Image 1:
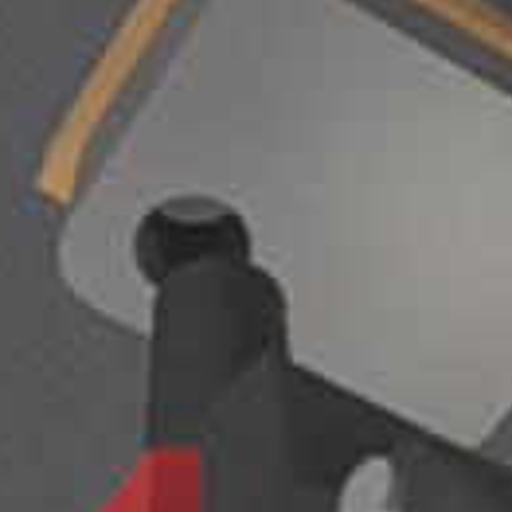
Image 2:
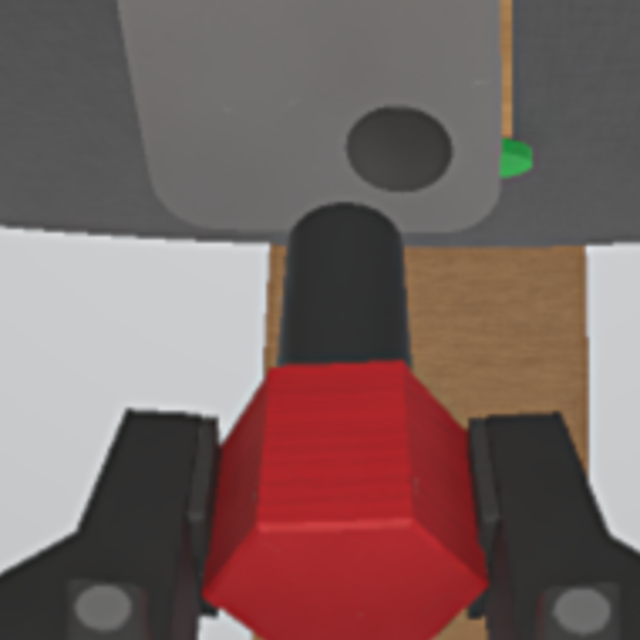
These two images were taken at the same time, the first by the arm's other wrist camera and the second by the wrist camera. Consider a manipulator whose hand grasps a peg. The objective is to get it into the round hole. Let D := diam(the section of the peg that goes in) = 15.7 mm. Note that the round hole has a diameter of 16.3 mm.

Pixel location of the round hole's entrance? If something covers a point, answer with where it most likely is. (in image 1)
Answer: [192, 248]

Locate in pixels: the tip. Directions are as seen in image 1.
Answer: [219, 299]

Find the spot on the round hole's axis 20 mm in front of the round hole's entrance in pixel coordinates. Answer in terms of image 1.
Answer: [191, 323]

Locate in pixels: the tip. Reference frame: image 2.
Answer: [345, 241]

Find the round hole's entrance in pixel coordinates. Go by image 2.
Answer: [399, 150]

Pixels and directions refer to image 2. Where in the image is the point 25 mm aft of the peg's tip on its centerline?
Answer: [344, 365]

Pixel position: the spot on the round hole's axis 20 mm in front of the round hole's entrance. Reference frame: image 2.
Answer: [389, 233]

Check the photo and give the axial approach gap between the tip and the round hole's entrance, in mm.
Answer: 22.3 mm

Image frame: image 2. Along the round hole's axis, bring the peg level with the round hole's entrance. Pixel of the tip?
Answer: [360, 148]

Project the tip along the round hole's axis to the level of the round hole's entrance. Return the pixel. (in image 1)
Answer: [217, 216]

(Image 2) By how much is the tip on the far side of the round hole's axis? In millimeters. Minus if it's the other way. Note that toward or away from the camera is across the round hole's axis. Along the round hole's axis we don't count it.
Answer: 0.6

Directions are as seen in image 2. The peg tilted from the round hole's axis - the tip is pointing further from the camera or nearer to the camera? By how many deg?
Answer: Further, 5 deg

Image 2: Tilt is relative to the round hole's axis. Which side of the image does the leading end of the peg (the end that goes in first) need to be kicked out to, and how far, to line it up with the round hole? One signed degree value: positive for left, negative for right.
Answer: -6°

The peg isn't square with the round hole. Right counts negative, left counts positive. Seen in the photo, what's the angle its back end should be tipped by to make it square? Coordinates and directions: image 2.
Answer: 6°
